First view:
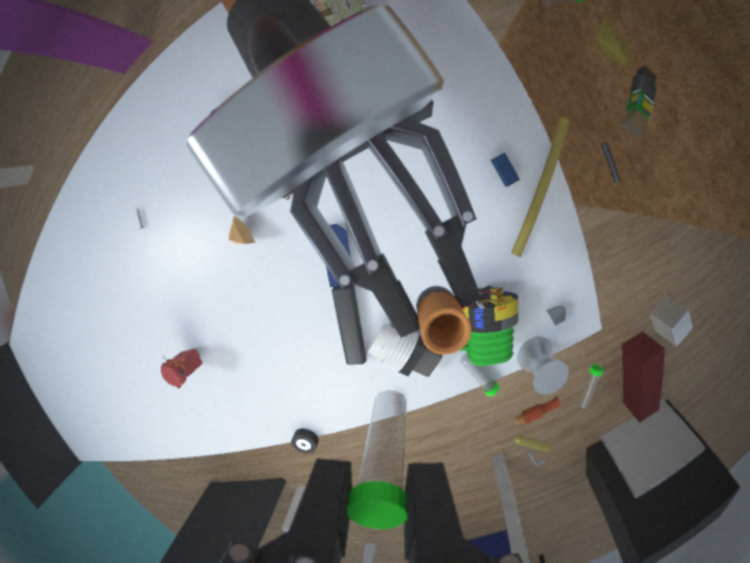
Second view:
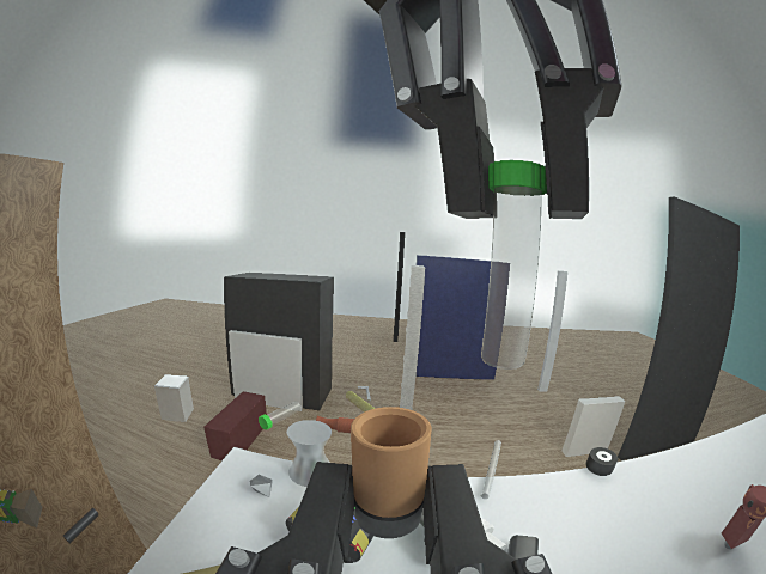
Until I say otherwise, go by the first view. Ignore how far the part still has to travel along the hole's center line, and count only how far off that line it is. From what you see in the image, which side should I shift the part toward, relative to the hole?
The right
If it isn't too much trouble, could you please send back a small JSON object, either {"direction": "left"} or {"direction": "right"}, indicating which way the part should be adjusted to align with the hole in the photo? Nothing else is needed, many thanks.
{"direction": "right"}
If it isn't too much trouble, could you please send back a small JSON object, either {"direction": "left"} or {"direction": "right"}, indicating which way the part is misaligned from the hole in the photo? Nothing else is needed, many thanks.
{"direction": "left"}
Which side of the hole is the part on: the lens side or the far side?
the far side
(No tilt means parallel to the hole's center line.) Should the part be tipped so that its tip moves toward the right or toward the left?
Its tip should move toward the left.
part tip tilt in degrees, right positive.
2
